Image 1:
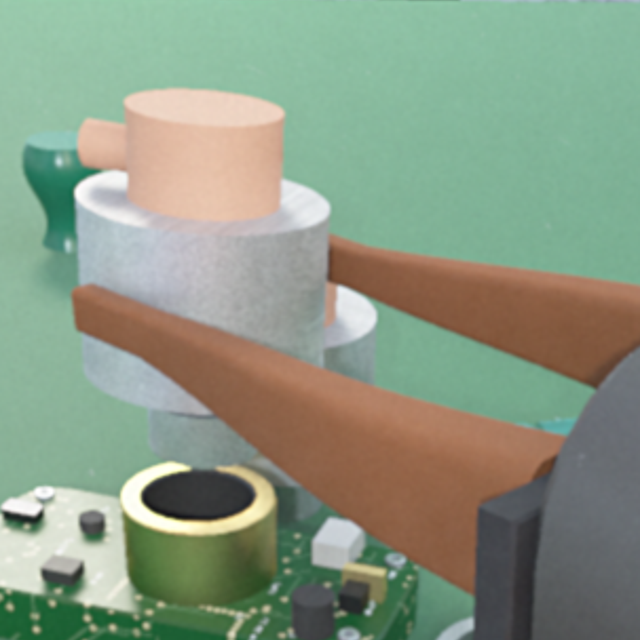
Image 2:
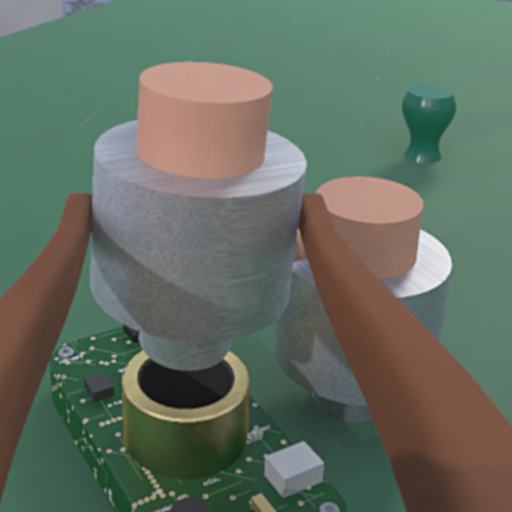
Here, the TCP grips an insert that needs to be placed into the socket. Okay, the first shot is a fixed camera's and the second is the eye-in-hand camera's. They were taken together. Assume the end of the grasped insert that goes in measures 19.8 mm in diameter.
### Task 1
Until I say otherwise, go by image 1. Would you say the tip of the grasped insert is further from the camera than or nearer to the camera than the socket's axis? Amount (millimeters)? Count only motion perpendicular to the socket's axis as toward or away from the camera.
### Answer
Nearer, 2 mm
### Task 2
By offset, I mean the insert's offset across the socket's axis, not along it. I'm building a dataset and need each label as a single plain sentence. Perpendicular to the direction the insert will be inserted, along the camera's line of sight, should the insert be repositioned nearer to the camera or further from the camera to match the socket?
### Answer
It should be repositioned further from the camera.
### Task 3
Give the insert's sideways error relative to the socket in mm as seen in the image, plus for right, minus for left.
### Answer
+1 mm
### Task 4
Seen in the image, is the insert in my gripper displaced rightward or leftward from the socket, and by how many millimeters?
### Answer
Rightward, 1 mm
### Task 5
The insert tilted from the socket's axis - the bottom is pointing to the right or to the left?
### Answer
Left
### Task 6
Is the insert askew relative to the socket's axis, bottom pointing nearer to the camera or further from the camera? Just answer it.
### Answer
Nearer
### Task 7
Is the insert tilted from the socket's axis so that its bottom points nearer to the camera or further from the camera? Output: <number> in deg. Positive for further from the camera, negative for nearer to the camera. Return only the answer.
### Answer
-3
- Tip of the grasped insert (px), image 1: (204, 447)
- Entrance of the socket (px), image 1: (198, 495)
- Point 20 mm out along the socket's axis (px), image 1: (193, 396)
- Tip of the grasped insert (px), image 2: (184, 343)
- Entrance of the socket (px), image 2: (185, 376)
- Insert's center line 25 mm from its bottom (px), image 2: (193, 241)
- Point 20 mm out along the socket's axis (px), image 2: (186, 300)
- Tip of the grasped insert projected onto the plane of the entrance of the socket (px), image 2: (184, 384)
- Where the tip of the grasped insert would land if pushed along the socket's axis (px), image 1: (206, 500)
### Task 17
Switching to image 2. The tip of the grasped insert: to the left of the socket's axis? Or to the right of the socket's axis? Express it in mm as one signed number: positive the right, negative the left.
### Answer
0
